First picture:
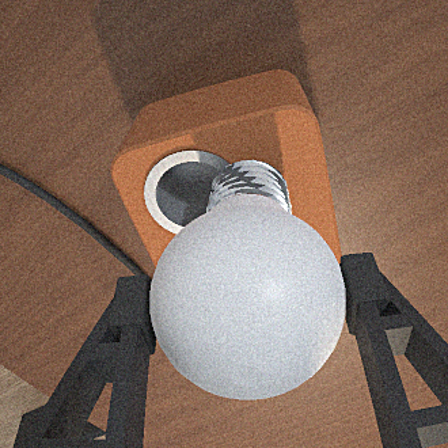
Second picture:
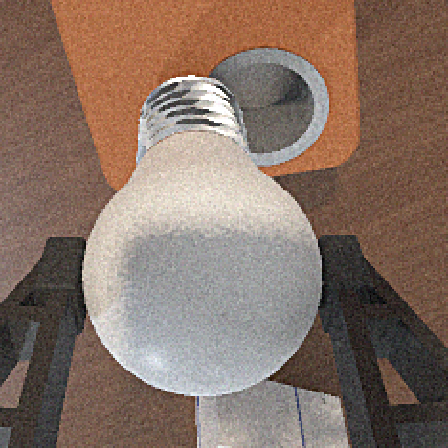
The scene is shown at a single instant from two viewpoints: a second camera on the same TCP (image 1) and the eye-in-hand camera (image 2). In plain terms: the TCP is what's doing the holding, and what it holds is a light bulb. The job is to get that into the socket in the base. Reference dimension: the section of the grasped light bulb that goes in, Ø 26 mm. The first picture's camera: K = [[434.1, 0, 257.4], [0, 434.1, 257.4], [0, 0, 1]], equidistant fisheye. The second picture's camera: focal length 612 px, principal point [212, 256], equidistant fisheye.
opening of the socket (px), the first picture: [194, 196]
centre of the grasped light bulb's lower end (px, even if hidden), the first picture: [249, 193]
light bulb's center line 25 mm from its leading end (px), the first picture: [248, 233]
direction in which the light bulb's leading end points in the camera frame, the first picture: [-0.01, -0.57, 0.82]
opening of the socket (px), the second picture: [263, 110]
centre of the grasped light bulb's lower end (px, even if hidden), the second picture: [190, 116]
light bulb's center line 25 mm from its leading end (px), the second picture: [194, 178]
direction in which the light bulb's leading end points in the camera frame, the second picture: [-0.07, -0.71, 0.70]
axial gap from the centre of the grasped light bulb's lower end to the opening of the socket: 2.4 mm
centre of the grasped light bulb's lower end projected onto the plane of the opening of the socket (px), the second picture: [190, 112]
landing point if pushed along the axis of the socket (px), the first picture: [249, 190]

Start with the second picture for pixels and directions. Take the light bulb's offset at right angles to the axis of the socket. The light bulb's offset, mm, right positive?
-18.5 mm

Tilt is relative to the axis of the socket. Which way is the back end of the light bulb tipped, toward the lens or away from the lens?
Away from the lens

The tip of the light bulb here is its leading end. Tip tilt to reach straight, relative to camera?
4° away from the camera.

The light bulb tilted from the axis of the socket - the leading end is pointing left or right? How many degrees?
1° left

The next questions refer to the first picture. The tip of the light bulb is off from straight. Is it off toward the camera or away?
away

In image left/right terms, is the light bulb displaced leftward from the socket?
No

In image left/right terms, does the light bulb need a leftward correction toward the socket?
Yes
